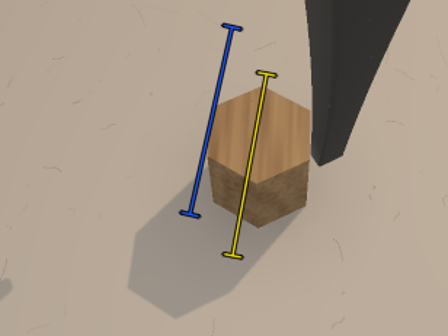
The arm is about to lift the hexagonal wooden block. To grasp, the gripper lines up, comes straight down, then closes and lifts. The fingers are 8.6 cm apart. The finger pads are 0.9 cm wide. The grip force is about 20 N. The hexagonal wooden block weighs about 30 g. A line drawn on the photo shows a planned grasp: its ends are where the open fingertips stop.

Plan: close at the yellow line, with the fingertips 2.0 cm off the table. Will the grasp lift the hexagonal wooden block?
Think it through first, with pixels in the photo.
Open fingertips: (232, 255) and (266, 74)
Way in: clear.
The fingers overlap it by 1.8 cm from their tips.
Width at the pads: 4.3 cm
Once gripped, the pads press on it about 10° from head-on.
Weight: about 30 g
Center of mass: (260, 157), 0.4 cm horizontally from the middle of where it's gripped
The pads can hold that.
Answer: Yes
